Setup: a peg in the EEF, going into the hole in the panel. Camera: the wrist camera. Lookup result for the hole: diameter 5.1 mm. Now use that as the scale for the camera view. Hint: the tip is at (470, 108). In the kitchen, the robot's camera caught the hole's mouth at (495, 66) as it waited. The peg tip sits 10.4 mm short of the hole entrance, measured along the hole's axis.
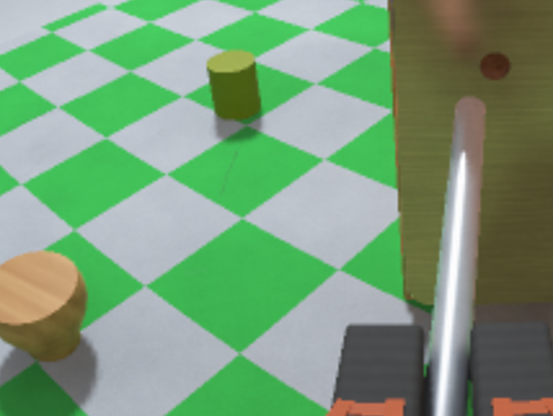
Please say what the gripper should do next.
Swing the peg's tail end 5 degrees right and 6 degrees towards the camera, pivoting on its tip. Move the peg 4.6 mm right and 1.4 mm towards the camera. Then guide it straight in.

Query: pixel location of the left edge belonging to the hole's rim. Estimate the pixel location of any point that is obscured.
(479, 68)

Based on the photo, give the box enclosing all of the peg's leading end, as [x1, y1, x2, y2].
[455, 96, 485, 120]

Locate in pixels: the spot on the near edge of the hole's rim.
(493, 52)

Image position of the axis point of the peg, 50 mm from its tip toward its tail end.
(445, 397)

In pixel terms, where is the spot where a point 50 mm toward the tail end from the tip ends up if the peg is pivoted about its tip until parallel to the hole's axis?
(488, 368)

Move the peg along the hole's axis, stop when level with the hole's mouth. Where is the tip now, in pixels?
(468, 76)
